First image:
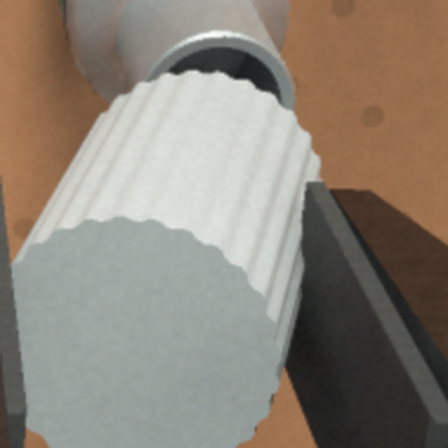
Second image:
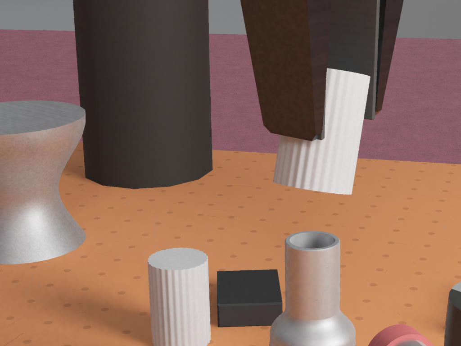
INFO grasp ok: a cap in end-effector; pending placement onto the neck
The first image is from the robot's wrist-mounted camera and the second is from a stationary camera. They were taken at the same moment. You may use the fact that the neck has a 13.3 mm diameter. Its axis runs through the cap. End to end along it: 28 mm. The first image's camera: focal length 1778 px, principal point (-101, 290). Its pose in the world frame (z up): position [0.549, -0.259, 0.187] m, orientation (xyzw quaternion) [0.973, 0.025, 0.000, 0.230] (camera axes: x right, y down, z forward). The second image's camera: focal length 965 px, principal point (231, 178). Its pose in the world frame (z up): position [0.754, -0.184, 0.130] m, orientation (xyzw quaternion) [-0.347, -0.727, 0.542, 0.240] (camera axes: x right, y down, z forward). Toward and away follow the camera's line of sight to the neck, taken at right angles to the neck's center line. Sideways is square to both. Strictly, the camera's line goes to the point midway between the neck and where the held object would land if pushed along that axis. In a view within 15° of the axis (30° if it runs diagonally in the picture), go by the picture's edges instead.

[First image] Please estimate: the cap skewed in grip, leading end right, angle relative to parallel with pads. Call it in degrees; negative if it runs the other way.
17
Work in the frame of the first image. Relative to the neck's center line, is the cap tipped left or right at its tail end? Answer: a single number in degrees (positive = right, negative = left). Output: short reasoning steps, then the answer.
Leading end at (199, 187)
20 mm back along its center line: (153, 297)
If it were straight, that would be at (240, 303)
The difference has a component of 78.5 px left
At about 14.82 px/mm, that's 78.5 / 14.82 = 5.3 mm
Its tail end leans asin(5.3 / 20) = 15° that way, so its leading end points right
Answer: -15
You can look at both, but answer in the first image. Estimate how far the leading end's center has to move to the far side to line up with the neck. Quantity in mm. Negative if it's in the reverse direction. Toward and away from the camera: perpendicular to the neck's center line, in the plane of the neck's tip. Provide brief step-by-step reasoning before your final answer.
The first image: leading end at (199, 187), neck at (216, 109)
The second image: leading end at (312, 187), neck at (312, 240)
Let g be the gap along the axis, d the offset away from the first image's camera, and s the offset to the right in the first image
s ≈ -3.5 mm
In the first image it looks 5.1 mm out along the axis: 0.39 g + 0.92 d + 0.03 s = 5.1
In the second image it looks 12.5 mm out along the axis: 0.93 g + 0.06 d - 0.35 s = 12.5
Solving: g = 12.1 mm, d = 0.5 mm
Answer: -0.5
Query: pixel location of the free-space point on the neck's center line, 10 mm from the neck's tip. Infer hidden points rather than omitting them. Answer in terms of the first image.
(235, 154)
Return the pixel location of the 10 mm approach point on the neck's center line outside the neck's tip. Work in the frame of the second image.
(312, 200)
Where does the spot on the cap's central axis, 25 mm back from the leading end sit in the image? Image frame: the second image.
(328, 84)
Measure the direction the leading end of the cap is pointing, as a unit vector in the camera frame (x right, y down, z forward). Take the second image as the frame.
[-0.15, 0.99, 0.07]
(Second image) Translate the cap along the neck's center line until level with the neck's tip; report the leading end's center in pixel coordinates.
(312, 234)
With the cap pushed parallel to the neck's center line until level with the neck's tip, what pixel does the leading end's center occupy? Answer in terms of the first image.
(179, 130)
